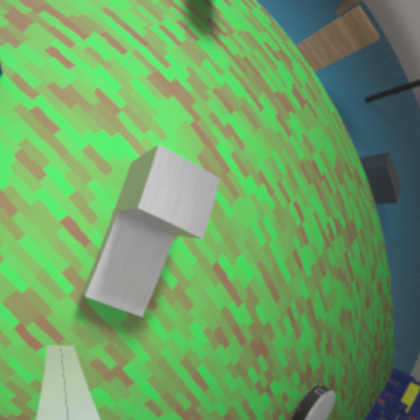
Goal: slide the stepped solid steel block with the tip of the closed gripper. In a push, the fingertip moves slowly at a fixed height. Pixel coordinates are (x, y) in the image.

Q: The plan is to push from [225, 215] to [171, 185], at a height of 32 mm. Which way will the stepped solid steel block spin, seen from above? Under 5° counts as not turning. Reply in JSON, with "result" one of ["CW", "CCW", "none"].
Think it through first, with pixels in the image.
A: In the image, it goes mostly left.
The center of mass is at [154, 216].
The push's line passes above the center of mass.
Pushing left, above the center of mass, turns it counterclockwise.
Answer: {"result": "CCW"}
